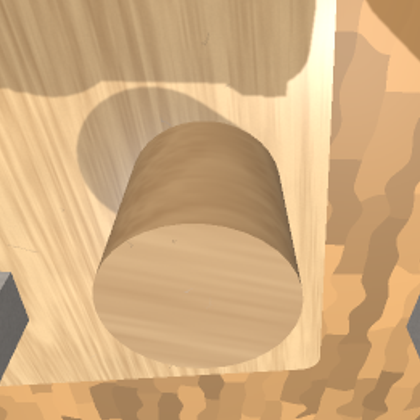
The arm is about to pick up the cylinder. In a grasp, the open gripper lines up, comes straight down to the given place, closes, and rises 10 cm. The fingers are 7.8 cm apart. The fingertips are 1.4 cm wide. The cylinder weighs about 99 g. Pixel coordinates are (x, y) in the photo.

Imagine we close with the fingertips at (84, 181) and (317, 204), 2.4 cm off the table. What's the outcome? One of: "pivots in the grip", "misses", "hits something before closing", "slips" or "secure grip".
secure grip
